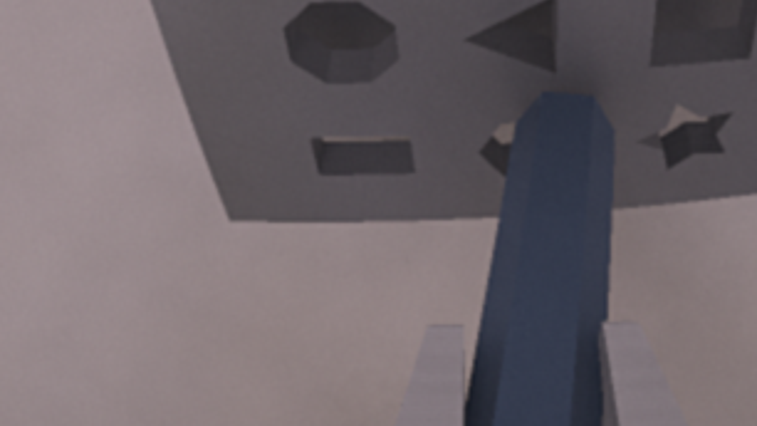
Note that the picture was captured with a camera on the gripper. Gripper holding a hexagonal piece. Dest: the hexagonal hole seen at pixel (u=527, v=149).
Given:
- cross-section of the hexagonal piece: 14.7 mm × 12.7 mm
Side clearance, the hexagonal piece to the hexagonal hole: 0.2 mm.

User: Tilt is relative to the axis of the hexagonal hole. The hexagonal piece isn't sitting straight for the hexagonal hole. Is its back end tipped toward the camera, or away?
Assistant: Toward
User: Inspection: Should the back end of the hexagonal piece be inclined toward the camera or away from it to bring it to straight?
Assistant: The back end should be inclined 9.4° away from the camera.
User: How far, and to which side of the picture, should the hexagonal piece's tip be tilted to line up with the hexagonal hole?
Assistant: 9.0° to the left
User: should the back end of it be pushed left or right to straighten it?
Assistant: right
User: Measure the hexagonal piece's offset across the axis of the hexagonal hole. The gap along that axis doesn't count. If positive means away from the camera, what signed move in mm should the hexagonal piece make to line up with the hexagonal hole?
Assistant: +7.4 mm
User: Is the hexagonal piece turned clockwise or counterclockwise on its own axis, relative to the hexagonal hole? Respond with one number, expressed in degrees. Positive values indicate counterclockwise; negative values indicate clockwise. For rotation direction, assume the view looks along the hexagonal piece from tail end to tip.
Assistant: -2.8
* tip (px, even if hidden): (565, 123)
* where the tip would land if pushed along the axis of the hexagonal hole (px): (564, 113)
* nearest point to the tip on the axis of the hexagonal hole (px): (528, 159)
